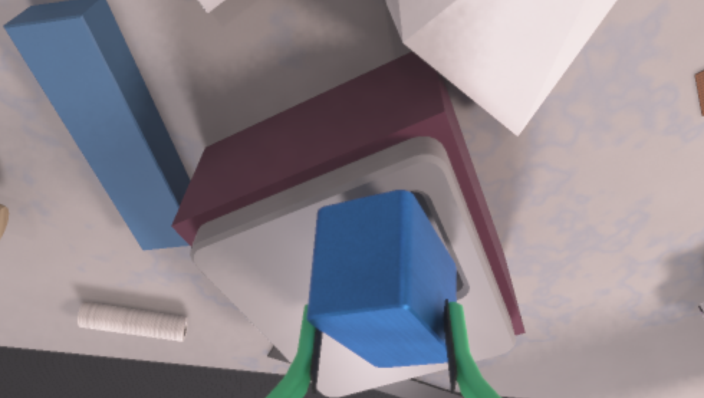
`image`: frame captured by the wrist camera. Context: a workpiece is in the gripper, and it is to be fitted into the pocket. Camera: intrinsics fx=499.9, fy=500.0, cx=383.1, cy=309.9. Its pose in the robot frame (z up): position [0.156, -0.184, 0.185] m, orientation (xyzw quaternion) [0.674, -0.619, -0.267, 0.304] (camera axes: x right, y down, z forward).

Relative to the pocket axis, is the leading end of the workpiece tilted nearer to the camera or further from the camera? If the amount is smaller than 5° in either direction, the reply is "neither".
nearer

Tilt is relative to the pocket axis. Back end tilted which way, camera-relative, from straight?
Away from the camera.

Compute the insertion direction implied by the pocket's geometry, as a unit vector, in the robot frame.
[0.00, 0.00, -1.00]

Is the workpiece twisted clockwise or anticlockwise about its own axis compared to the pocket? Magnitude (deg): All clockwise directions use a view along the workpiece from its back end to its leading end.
1° clockwise

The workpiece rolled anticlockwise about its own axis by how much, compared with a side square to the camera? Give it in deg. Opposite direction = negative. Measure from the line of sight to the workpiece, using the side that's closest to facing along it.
23

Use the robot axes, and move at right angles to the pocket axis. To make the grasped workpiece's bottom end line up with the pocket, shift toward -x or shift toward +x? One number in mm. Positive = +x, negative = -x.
-15.8

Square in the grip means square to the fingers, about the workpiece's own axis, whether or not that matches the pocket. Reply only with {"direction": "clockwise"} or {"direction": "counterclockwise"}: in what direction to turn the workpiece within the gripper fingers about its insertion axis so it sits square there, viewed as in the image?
{"direction": "clockwise"}

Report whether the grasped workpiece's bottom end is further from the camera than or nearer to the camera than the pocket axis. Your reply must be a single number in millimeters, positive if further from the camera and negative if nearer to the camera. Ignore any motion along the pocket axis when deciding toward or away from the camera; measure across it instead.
-16.5

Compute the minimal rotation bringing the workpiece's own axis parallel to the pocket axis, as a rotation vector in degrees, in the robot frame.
[1, 20, 0]

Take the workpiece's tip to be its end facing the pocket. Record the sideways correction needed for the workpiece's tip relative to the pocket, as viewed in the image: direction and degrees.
Left, 4°

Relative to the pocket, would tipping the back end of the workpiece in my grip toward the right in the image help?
Yes

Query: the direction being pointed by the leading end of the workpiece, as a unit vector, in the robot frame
[0.34, -0.02, -0.94]
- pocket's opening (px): [405, 261]
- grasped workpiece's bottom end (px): [392, 239]
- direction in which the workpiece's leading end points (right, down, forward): [0.03, -0.92, 0.38]
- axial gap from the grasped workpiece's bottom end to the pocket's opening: 8.6 mm
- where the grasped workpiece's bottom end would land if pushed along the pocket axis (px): [391, 221]
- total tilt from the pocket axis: 20°
